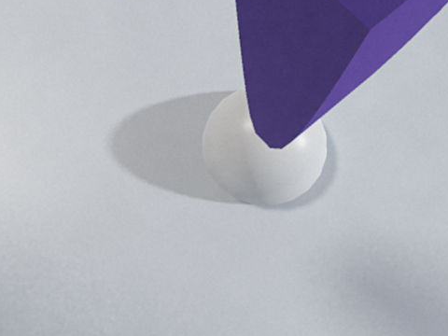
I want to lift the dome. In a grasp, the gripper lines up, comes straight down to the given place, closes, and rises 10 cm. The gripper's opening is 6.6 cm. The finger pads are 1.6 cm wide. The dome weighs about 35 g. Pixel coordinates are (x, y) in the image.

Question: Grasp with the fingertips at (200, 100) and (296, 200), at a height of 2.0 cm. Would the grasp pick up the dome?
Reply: No.
